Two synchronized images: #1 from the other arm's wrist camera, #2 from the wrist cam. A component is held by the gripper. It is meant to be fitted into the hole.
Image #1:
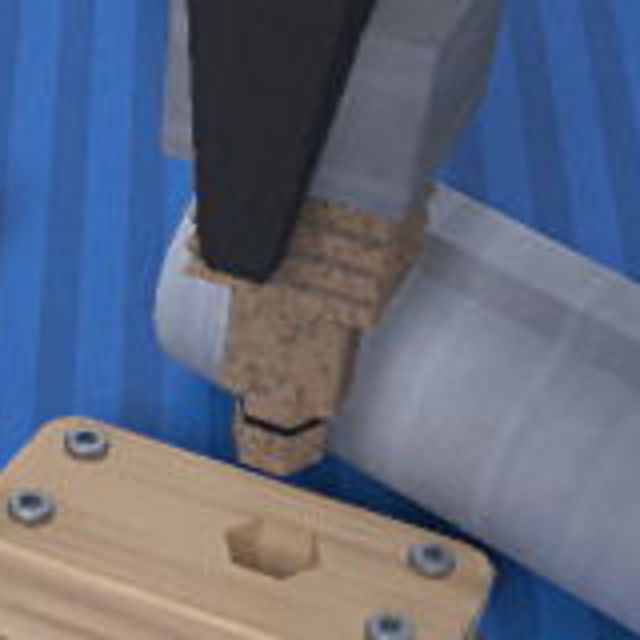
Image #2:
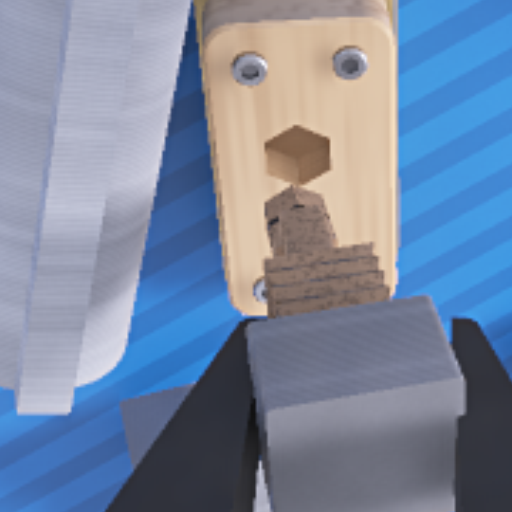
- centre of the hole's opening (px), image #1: (272, 547)
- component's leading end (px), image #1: (276, 446)
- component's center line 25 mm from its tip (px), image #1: (316, 181)
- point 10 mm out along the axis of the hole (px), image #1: (292, 450)
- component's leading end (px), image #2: (293, 211)
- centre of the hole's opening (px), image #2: (297, 156)
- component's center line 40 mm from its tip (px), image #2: (364, 449)
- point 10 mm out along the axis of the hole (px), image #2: (302, 202)
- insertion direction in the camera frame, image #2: [-0.12, -0.62, 0.78]
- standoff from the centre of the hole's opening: 9.2 mm
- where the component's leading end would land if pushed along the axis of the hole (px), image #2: (290, 168)
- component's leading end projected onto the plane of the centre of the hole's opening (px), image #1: (259, 535)
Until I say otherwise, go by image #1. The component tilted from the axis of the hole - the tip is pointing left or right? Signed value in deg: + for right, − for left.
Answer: 2
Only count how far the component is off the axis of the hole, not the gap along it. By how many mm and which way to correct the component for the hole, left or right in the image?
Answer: 1.4 mm right
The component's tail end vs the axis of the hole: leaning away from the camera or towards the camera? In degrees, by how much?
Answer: towards, 7°
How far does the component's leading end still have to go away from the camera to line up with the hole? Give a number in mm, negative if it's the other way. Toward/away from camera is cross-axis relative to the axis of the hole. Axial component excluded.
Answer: -1.5
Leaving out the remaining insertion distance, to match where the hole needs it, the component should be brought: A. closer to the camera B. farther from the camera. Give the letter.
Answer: A
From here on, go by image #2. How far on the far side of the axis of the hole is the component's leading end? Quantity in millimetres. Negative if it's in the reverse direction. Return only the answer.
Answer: 1.7
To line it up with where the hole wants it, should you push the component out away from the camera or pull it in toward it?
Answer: Pull in
